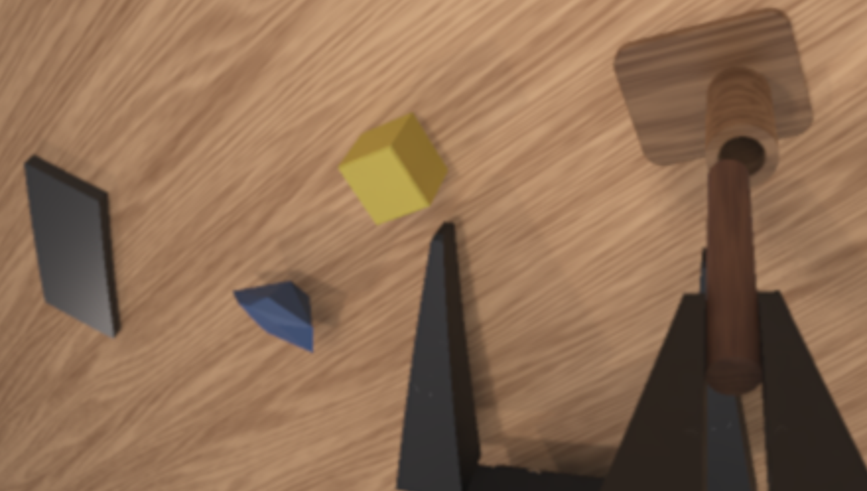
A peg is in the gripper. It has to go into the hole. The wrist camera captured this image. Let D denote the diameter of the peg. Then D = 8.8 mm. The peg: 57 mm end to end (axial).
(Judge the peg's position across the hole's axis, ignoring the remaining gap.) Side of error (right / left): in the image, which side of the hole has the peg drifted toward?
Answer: Left

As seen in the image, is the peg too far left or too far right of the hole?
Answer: Too far left
